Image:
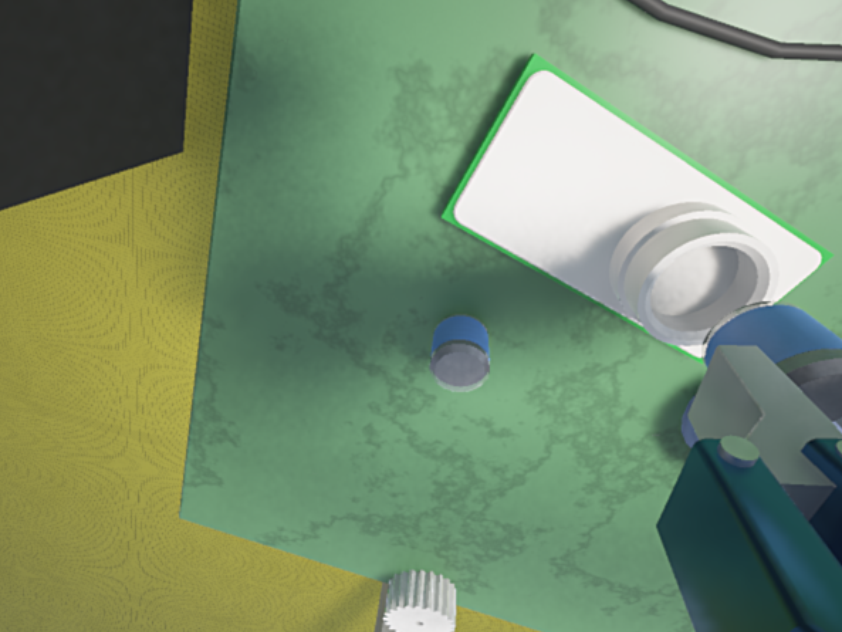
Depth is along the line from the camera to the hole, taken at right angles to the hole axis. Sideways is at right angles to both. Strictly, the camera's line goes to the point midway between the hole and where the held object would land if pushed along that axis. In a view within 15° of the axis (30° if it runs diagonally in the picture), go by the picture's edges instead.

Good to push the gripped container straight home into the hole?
Yes. It's lined up and straight, so push it straight in.
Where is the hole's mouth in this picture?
(705, 294)
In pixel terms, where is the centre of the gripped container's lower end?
(748, 337)
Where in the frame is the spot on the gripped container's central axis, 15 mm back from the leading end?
(787, 375)
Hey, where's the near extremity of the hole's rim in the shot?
(675, 265)
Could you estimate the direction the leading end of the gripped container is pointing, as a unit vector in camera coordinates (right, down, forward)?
[0.10, -0.56, 0.83]
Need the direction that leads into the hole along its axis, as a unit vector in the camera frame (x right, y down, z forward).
[0.11, -0.55, 0.83]
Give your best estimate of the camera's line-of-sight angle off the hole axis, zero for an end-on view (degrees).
38
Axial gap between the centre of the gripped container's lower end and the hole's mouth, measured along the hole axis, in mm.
23 mm
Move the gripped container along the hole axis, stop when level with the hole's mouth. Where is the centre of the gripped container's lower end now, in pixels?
(704, 293)
